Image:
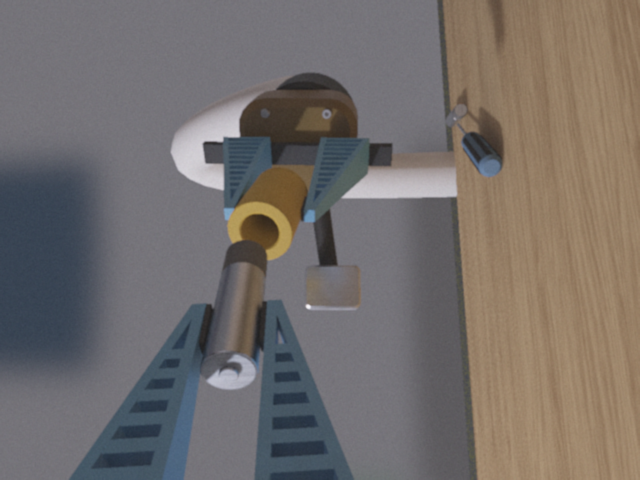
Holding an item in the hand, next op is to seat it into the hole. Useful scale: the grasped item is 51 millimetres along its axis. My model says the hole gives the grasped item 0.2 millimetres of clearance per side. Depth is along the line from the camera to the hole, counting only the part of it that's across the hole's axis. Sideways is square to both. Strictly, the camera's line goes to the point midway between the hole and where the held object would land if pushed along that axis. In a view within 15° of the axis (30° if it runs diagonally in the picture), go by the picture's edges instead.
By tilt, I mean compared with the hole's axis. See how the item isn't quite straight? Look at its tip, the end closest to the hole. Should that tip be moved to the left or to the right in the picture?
Right

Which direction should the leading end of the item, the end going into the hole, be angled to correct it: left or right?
right

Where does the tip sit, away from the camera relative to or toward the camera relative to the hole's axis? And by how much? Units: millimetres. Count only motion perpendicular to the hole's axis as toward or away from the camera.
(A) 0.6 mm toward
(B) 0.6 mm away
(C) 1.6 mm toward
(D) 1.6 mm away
D

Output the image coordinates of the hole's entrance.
[259, 231]

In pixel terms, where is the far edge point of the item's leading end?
[238, 271]

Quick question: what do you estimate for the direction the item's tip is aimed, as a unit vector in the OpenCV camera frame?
[-0.06, -0.55, 0.84]

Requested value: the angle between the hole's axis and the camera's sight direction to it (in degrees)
31 degrees

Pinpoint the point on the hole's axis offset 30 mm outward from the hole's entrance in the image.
[235, 275]

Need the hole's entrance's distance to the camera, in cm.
16.5 cm

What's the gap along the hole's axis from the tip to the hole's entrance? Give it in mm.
16.0 mm

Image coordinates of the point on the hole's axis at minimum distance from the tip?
[248, 253]

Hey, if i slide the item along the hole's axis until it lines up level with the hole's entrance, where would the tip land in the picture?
[258, 235]

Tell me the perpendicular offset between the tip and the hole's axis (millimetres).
1.6 mm
